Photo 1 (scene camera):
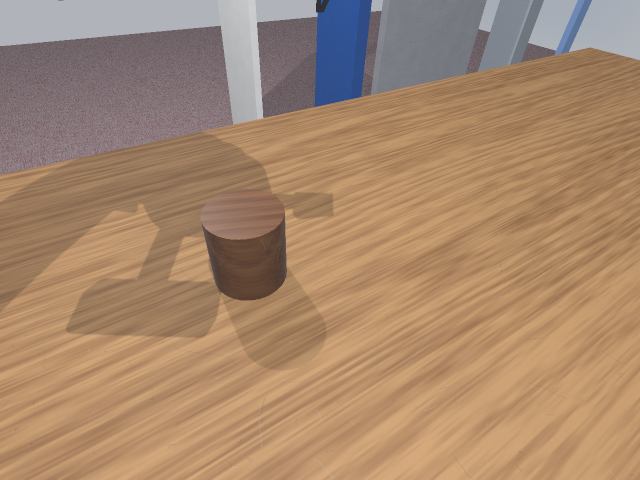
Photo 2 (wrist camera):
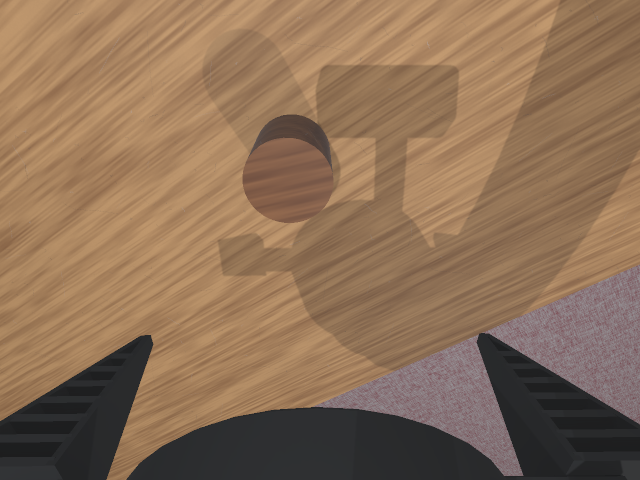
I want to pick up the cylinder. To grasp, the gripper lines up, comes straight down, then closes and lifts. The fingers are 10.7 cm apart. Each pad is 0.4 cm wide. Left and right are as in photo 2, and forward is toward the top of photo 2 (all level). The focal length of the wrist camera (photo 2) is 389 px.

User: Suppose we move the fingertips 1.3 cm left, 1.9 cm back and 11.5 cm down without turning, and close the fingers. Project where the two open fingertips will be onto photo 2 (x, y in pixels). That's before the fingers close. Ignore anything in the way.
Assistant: [204, 224] and [381, 224]

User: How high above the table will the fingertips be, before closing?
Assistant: 3.7 cm

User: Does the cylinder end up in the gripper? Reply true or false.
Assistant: false

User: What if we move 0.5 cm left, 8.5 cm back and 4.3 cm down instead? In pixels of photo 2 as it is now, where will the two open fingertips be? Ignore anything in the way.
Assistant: [206, 397] and [407, 396]

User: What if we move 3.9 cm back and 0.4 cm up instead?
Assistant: [171, 426] and [460, 423]

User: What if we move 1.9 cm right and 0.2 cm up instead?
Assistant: [209, 343] and [537, 342]

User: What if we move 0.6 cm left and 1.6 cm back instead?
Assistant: [144, 374] and [451, 372]

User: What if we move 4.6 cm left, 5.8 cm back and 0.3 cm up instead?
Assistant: [64, 454] and [335, 452]

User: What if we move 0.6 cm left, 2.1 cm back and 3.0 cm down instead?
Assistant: [173, 324] and [427, 323]
